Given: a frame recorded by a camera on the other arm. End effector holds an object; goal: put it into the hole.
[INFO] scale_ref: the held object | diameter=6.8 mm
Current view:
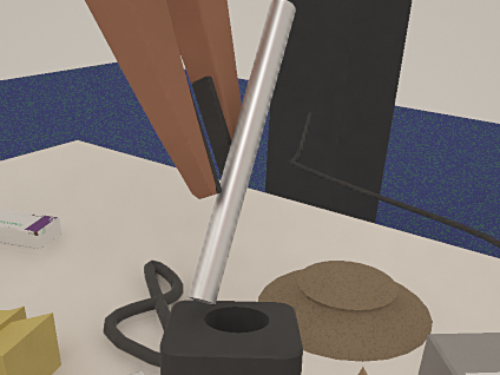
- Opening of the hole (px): (236, 319)
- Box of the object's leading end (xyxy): [188, 296, 215, 304]
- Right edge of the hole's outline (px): (269, 319)
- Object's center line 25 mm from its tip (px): (228, 204)
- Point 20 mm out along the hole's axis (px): (238, 240)
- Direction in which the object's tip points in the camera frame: [-0.26, 0.96, -0.12]

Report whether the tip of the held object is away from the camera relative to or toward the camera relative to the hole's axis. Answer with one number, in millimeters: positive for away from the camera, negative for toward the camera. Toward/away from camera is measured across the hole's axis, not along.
0.5

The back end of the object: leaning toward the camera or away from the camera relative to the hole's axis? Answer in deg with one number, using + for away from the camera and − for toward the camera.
28

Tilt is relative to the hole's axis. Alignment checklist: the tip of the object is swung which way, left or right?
left
